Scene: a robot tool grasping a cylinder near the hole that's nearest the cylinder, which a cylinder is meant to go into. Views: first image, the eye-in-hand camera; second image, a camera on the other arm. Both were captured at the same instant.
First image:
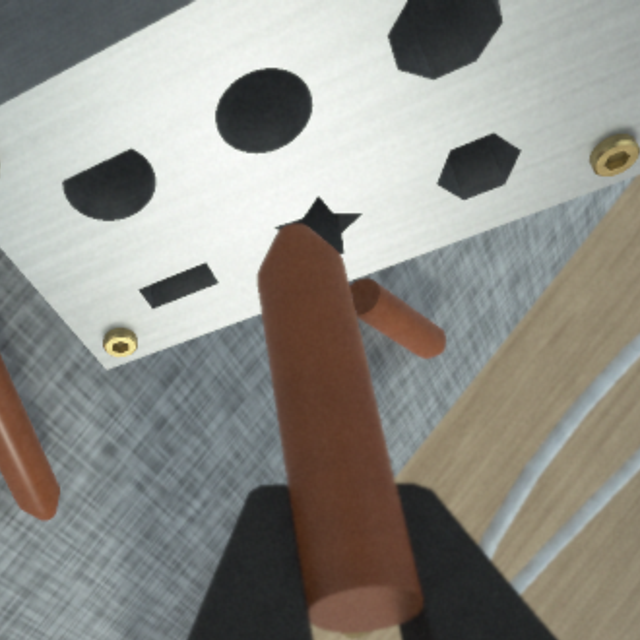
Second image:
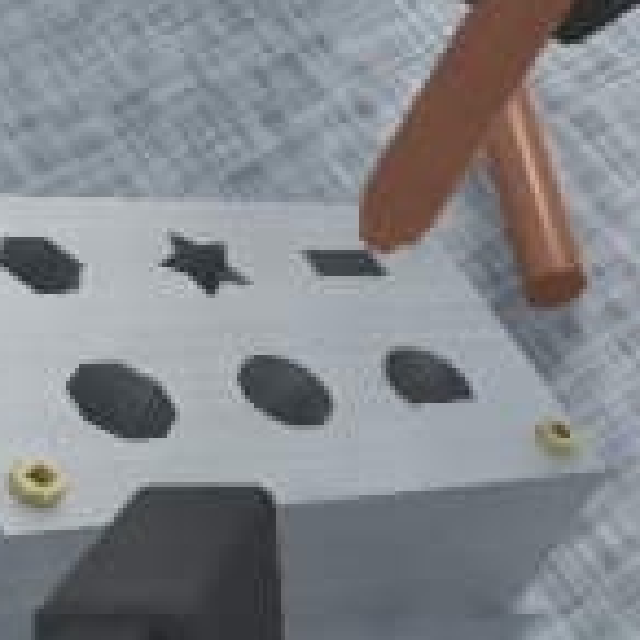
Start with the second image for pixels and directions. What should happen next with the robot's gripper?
It's lined up and straight, so slide it straight in.
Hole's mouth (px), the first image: x=263, y=112
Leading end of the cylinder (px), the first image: x=293, y=238
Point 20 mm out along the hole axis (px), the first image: x=284, y=226
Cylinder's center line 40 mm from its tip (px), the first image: x=359, y=586
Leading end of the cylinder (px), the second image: x=376, y=241
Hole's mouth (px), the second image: x=285, y=390
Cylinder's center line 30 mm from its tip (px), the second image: x=508, y=24
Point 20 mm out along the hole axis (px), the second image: x=367, y=257
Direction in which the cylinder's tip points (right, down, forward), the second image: [-0.53, 0.78, 0.34]
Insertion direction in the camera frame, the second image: [-0.53, 0.78, 0.33]
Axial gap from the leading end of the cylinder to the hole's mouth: 2.28 cm
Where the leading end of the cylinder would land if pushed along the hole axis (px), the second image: x=282, y=394
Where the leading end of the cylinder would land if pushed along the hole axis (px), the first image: x=268, y=106
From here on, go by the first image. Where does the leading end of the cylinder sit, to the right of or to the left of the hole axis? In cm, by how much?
Right, 0.07 cm
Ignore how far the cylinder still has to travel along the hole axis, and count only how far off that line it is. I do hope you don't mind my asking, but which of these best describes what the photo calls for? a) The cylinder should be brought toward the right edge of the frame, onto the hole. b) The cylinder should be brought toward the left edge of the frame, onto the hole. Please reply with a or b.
b
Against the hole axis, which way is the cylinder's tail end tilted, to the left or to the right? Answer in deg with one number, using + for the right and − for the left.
0
